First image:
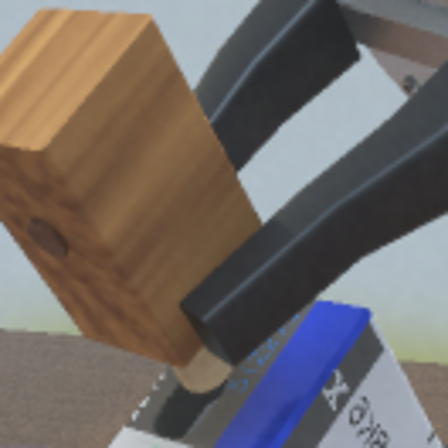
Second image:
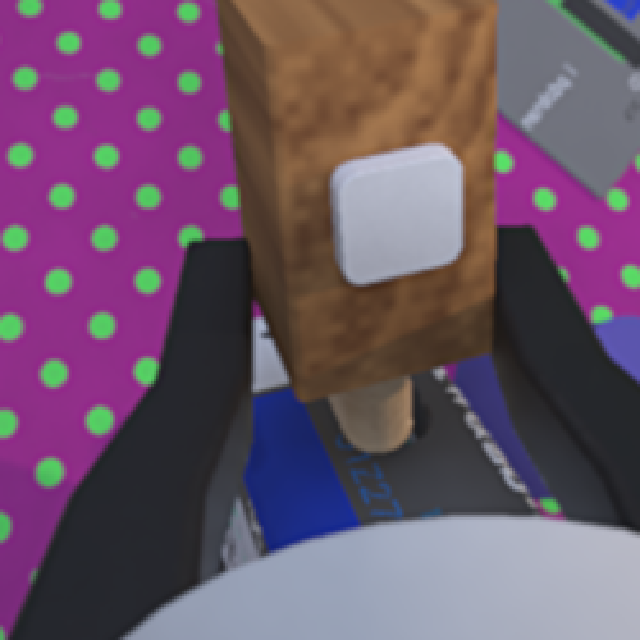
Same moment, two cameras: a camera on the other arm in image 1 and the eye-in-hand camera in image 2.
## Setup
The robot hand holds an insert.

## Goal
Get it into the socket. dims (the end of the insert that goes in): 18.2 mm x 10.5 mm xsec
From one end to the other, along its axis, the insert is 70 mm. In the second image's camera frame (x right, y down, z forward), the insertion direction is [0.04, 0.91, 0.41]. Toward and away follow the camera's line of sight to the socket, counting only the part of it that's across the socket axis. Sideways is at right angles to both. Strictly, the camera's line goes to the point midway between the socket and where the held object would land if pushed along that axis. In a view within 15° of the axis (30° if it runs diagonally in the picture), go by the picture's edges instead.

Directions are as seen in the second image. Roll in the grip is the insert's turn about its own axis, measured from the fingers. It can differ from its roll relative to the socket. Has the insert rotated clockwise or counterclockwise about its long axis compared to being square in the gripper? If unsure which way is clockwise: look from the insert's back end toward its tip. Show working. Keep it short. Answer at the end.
Across its tip, its midline runs from [338, 419] to [398, 403]
Square in the fingers, that would run from [336, 413] to [400, 408]
So it's rolled about 14° counterclockwise
=> counterclockwise
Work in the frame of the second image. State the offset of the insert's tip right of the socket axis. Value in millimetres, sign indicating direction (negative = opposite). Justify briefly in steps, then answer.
Tip at [368, 411], socket at [385, 401]
Gap along the axis ≈ 6.2 mm
Pushed straight in, it lands at [368, 441]
Its miss has a component of 16.8 px left
Scale that way ≈ 6.18 px/mm
Offset = 16.8 / 6.18 = 2.7 mm
=> -2.7
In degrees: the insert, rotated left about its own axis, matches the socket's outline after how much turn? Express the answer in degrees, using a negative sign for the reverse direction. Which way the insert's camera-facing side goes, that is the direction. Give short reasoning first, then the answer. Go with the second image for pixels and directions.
Across its tip, its midline runs from [338, 419] to [398, 403]
Matched to the socket, that would run from [338, 420] to [397, 402]
So it's rolled about 2° left
=> -2
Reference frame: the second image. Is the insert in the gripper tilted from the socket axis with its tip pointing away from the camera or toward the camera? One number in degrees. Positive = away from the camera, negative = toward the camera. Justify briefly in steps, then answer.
Tip at [368, 411]
50 mm back along its center line: [352, 127]
If it were straight, that would be at [366, 125]
The difference has a component of 2.1 px toward the camera
At about 3.34 px/mm, that's 2.1 / 3.34 = 0.6 mm
Its back end leans asin(0.6 / 50) = 1° that way, so its tip points away from the camera
=> 1
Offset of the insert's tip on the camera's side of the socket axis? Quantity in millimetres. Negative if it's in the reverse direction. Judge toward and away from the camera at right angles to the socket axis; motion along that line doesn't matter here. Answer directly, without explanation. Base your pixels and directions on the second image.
9.1
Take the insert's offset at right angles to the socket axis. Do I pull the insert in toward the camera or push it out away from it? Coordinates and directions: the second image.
Push it out away from the camera, 9.1 mm.
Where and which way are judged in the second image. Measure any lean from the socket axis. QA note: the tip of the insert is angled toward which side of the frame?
Right
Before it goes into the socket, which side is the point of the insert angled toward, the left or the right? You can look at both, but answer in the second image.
It's angled toward the right.
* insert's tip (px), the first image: [218, 358]
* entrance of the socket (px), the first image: [190, 401]
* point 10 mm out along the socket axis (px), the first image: [167, 369]
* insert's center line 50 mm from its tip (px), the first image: [100, 170]
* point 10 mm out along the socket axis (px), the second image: [385, 353]
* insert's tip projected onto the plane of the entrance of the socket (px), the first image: [231, 378]
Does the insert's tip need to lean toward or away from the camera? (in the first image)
It needs to lean toward the camera.
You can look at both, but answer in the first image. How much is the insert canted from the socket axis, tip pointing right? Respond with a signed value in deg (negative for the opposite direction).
-1
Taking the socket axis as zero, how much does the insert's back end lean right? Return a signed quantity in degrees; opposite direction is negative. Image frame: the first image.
1
